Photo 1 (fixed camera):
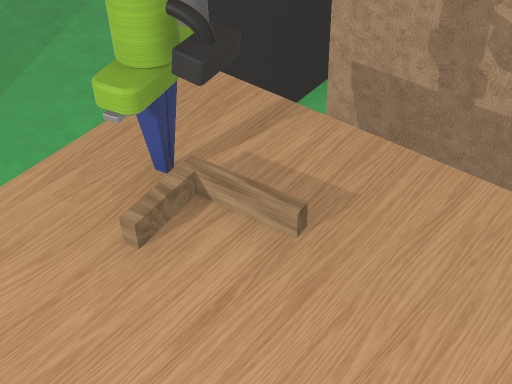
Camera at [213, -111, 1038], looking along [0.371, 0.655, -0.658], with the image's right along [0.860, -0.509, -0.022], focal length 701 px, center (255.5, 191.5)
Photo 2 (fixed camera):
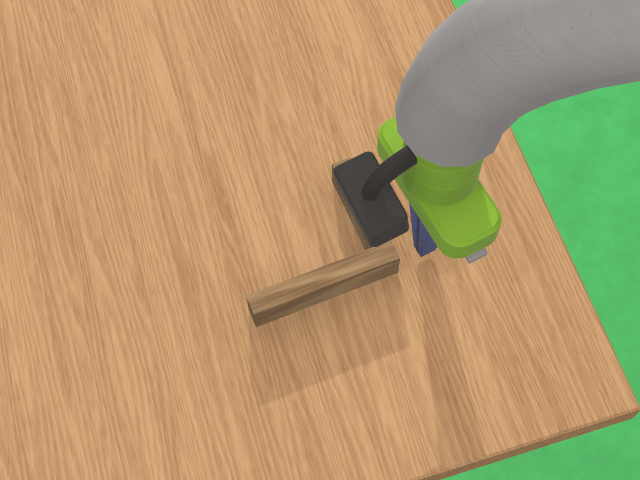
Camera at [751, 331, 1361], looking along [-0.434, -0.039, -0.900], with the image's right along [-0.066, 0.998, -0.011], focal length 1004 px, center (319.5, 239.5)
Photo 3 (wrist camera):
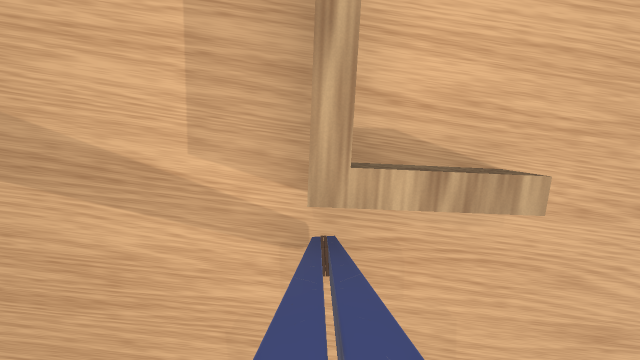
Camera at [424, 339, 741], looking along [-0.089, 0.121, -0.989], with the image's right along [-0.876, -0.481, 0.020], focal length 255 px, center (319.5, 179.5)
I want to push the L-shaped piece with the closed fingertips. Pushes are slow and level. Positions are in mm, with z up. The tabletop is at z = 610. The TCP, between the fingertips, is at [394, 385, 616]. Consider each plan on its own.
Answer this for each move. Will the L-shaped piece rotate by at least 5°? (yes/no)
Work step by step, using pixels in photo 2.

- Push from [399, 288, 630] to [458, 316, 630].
Center of mass: [338, 253]
Path: [305, 240] to [336, 310]
Looking along the push, its line passes 22 mm right of the center of mass.
Pushing on the right turns it counterclockwise.
Answer: yes

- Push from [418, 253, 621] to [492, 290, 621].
Center of mass: [338, 253]
Path: [261, 263] to [300, 353]
Looking along the push, its line passes 61 mm right of the center of mass.
Pushing on the right turns it counterclockwise.
Answer: yes

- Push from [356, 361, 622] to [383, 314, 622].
Center of mass: [338, 253]
Path: [396, 203] to [339, 228]
Looking along the push, its line passes 21 mm right of the center of mass.
Pushing on the right turns it counterclockwise.
Answer: yes
